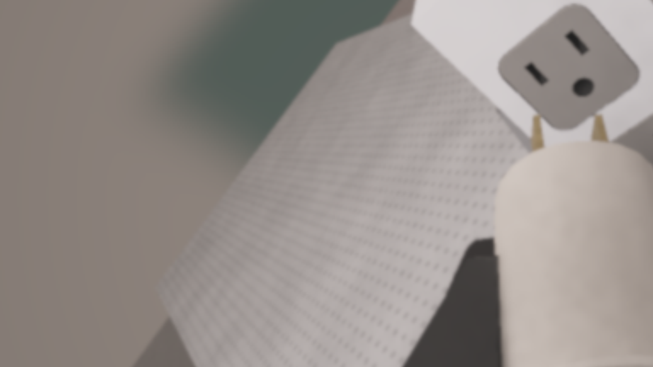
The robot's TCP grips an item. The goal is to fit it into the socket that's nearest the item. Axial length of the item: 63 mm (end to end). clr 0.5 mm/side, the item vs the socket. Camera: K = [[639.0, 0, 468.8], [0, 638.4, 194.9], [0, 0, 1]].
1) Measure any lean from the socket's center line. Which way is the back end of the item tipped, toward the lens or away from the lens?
Away from the lens

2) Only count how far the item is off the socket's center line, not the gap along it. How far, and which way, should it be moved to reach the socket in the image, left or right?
4.2 mm right

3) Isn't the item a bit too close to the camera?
Yes

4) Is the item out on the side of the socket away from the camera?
No

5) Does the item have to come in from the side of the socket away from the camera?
No

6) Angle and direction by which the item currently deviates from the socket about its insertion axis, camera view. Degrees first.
43.1° clockwise

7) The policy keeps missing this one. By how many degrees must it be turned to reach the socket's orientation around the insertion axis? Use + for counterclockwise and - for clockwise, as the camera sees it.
43.1°
